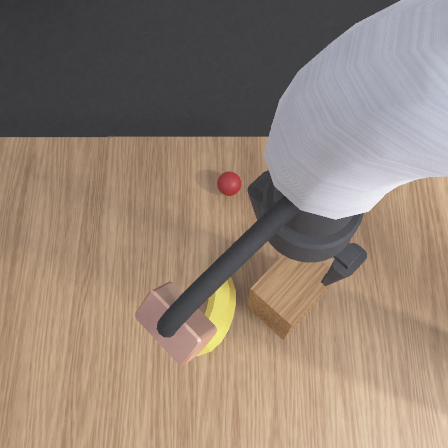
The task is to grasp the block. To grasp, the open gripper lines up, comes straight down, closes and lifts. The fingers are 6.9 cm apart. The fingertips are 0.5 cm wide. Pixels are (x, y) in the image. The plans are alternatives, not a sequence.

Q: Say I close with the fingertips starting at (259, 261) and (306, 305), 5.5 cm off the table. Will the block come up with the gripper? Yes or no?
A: No

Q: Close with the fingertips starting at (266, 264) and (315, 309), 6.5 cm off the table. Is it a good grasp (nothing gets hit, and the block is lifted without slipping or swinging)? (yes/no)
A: yes

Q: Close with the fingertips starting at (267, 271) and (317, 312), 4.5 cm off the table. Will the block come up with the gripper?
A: Yes.

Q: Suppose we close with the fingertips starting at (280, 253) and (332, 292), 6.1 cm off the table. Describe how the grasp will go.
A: It's held firmly, and lifts cleanly.

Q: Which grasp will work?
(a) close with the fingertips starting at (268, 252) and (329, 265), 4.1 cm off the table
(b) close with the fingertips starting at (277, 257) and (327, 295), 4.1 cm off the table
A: (b)

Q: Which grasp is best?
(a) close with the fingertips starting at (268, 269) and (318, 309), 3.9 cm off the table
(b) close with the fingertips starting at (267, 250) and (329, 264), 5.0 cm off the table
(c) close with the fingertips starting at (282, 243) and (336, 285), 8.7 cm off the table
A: (a)
